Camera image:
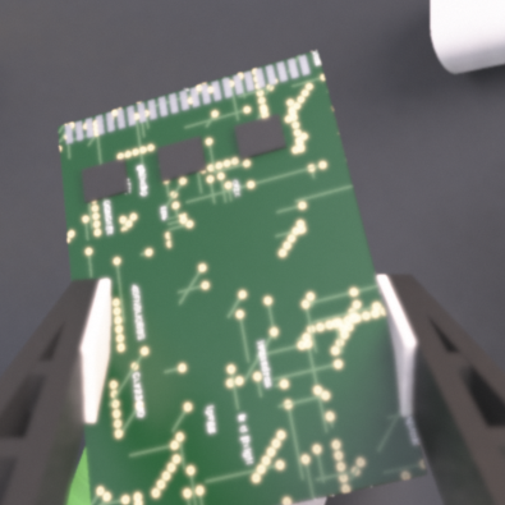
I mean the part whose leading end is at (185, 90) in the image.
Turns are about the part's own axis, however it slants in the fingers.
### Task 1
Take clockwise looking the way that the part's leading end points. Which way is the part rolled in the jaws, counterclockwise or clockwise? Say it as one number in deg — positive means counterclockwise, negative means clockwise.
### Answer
+17
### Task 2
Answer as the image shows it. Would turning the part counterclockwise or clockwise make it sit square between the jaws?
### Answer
clockwise
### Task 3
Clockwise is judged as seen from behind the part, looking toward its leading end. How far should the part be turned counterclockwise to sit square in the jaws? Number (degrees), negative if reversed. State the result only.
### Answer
-17
